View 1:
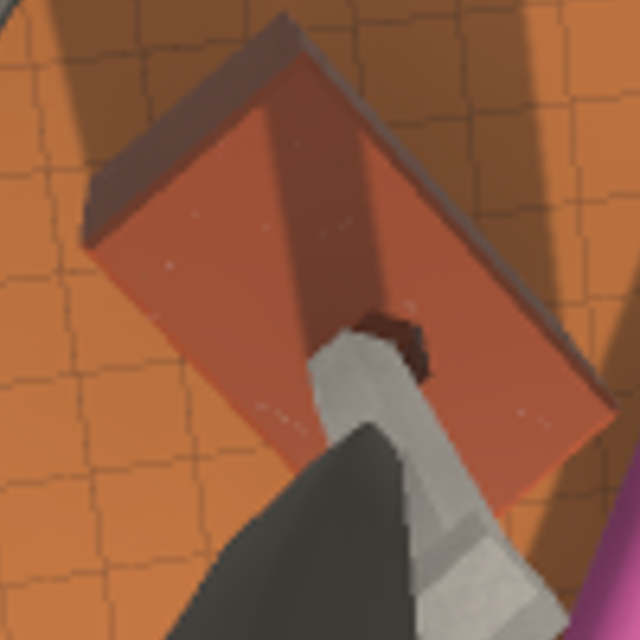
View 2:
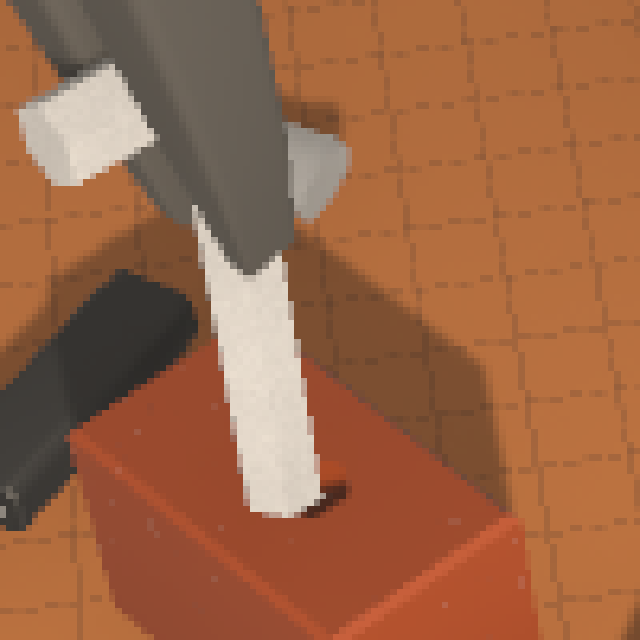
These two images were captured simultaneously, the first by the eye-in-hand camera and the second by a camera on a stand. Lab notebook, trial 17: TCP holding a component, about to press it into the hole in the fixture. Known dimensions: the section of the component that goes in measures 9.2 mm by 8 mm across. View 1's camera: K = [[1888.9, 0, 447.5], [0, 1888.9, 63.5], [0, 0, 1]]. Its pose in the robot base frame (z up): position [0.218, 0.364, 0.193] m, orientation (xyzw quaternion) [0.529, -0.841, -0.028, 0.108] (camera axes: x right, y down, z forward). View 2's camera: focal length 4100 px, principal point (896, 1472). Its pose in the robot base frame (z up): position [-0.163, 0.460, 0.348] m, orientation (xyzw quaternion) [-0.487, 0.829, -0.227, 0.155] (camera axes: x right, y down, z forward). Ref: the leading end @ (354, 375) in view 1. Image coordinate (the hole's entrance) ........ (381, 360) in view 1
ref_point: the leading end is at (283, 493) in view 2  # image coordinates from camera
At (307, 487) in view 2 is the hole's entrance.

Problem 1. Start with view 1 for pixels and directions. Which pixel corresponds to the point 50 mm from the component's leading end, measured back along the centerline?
(452, 581)

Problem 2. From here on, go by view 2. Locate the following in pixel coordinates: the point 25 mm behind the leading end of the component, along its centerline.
(250, 308)

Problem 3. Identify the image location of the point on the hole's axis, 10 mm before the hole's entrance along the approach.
(292, 418)

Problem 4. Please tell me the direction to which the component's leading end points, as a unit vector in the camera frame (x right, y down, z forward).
[0.01, 0.57, 0.82]

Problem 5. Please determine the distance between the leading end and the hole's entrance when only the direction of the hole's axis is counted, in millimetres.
0.4 mm

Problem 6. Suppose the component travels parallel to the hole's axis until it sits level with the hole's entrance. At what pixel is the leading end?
(284, 496)

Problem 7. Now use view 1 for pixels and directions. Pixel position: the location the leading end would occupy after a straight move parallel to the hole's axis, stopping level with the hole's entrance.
(353, 373)

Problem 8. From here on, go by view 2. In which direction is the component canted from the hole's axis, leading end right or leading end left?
Left

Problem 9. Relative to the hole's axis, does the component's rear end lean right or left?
Right

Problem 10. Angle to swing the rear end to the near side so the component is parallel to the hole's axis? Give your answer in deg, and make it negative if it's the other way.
+2.7

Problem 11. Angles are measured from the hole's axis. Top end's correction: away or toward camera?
toward

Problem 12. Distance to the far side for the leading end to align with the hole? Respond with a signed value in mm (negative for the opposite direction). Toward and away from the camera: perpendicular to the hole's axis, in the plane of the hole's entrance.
+0.7

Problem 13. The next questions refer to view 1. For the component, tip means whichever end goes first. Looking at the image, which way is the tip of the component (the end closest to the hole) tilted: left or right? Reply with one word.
left

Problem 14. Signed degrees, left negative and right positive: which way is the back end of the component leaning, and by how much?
+2.3°
